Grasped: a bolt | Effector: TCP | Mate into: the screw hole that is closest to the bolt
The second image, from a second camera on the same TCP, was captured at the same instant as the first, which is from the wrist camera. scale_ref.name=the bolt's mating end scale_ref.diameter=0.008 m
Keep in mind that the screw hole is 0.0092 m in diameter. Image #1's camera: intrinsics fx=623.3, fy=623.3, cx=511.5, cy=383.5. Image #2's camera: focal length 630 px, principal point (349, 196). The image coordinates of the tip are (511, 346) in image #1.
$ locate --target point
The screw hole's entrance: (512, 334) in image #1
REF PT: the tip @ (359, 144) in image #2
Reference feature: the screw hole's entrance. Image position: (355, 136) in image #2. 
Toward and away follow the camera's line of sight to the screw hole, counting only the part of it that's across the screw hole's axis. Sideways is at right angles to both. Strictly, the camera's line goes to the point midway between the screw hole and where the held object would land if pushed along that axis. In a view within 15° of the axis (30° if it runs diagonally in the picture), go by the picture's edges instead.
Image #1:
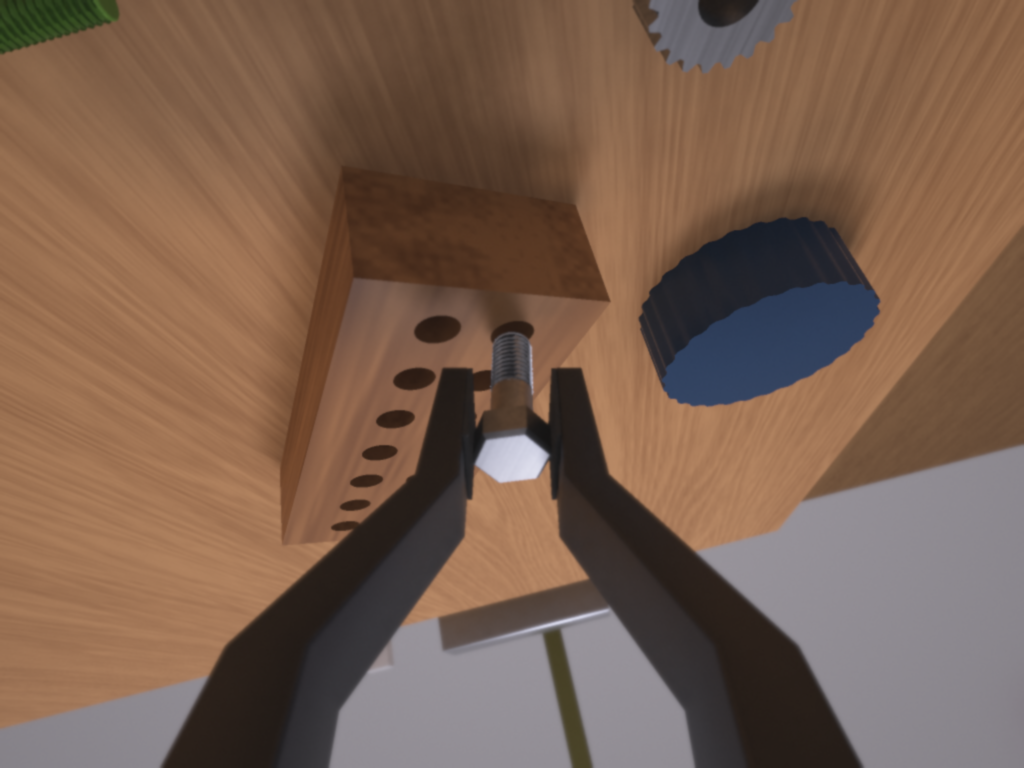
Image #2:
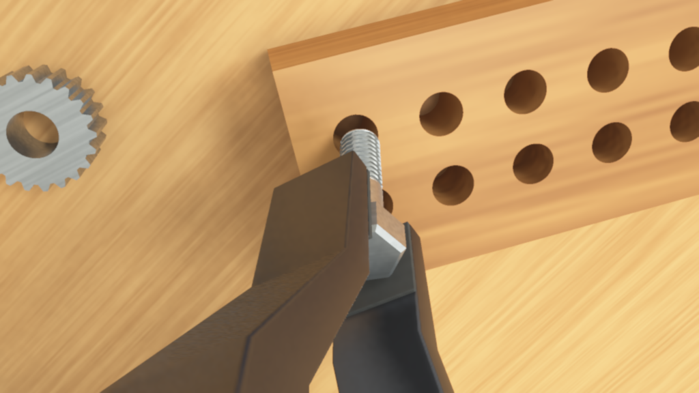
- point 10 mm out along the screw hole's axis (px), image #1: (522, 375)
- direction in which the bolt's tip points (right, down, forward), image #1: [0.00, -0.67, 0.75]
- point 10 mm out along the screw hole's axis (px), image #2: (364, 151)
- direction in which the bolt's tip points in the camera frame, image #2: [0.00, -0.67, 0.75]
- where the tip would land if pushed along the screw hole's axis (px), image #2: (357, 139)
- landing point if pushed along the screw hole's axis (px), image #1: (508, 334)

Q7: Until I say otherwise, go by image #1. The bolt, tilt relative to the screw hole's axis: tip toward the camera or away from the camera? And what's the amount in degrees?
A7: away, 20.1 deg

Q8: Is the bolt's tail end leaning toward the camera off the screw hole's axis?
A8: yes

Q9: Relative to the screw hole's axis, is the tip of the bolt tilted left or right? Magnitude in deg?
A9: right, 8.7 deg

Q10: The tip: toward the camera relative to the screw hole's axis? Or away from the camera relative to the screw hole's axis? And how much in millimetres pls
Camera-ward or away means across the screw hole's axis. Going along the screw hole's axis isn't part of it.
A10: toward, 0.2 mm

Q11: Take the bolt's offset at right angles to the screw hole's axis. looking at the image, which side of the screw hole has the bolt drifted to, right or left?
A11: left

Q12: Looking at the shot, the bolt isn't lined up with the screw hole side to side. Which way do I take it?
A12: Right
